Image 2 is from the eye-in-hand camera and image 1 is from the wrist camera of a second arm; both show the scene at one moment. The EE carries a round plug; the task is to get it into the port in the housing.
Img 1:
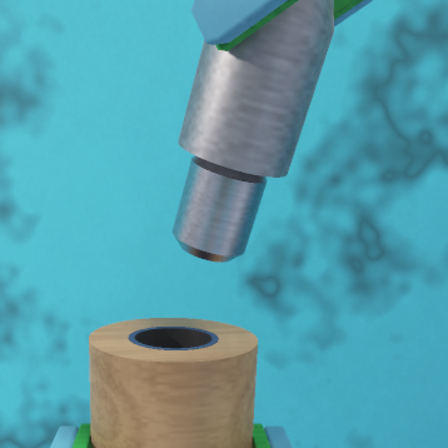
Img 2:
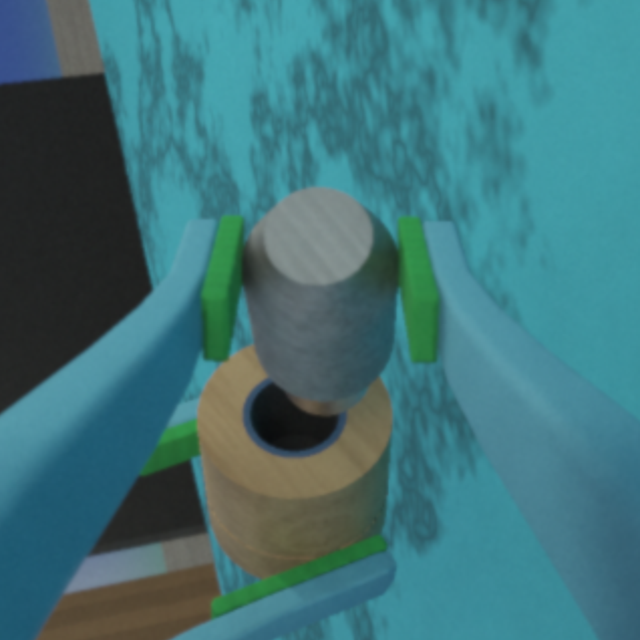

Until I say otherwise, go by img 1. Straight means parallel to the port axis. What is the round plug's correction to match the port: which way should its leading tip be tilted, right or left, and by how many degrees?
Right, 14 degrees

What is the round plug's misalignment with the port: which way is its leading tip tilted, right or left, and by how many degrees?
Left, 14 degrees

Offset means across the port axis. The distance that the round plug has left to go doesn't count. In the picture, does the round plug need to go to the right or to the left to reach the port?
It needs to go to the left.

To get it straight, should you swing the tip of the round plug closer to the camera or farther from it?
closer

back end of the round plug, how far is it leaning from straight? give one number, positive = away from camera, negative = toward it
-8°

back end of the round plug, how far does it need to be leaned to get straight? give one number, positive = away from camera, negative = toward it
+8°

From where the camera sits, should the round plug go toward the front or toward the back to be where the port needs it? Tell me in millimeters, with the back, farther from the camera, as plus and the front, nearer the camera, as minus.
-2.5 mm

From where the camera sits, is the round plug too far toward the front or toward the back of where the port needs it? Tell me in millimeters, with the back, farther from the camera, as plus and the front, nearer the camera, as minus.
+2.5 mm

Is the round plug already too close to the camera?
No
